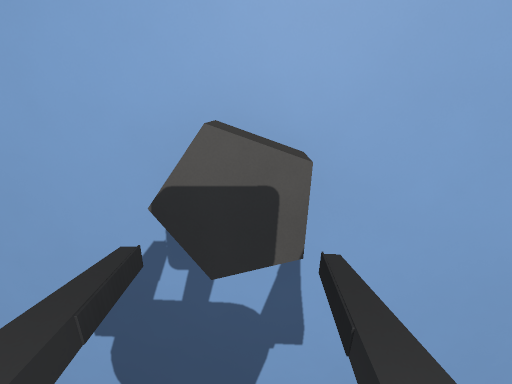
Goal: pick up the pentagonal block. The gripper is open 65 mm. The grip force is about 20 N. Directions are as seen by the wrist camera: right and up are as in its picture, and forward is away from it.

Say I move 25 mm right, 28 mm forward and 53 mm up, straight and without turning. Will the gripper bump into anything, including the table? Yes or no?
Yes

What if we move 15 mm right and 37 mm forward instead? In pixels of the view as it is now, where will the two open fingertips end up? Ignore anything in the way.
[204, 237] and [330, 241]
